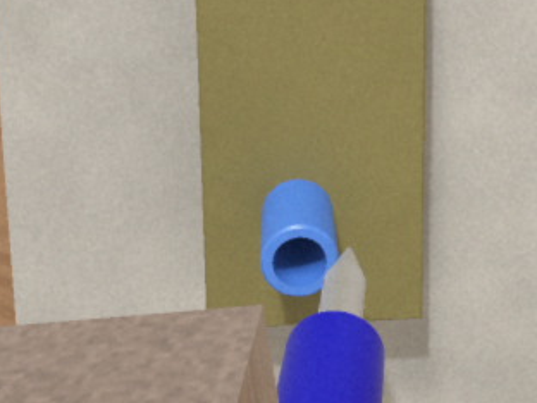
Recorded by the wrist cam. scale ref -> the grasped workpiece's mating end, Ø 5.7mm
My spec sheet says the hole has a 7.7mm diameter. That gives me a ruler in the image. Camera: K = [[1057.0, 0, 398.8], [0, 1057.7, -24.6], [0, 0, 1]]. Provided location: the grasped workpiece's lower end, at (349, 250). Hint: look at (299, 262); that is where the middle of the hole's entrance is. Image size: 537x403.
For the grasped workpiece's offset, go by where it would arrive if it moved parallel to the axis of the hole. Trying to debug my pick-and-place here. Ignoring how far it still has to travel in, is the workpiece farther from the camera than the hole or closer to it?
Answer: Closer

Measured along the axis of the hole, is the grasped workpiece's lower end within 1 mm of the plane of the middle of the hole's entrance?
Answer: Yes
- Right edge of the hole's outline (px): (326, 259)

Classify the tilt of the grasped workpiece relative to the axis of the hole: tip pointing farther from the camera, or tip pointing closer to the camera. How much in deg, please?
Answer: Closer, 3°

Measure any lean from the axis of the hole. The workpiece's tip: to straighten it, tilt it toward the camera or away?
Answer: Away, by 3°.
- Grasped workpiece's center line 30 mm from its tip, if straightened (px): (366, 371)
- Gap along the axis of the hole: 0.2 mm
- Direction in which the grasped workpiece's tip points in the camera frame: [0.03, -0.27, 0.96]

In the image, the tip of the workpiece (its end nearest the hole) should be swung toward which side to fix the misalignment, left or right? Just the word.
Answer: left

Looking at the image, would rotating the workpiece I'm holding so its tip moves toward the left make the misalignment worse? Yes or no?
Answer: No

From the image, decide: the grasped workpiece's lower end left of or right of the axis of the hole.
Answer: Right

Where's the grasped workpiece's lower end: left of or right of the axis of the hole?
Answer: Right
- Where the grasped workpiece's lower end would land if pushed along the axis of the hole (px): (349, 249)
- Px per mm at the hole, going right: 7.1
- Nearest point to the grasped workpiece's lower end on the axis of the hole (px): (299, 263)
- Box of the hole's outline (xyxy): [272, 237, 326, 287]
